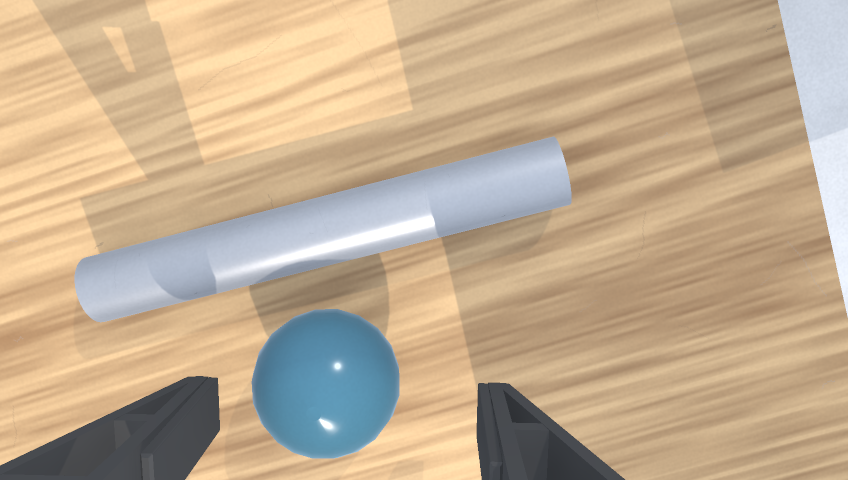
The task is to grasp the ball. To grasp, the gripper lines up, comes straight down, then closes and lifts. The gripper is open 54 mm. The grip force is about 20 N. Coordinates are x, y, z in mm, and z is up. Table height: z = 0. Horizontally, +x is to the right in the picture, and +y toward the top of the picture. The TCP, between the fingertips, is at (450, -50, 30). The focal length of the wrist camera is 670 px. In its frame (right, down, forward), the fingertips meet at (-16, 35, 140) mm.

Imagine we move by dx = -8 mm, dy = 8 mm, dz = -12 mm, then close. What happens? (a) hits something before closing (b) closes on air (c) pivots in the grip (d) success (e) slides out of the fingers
d
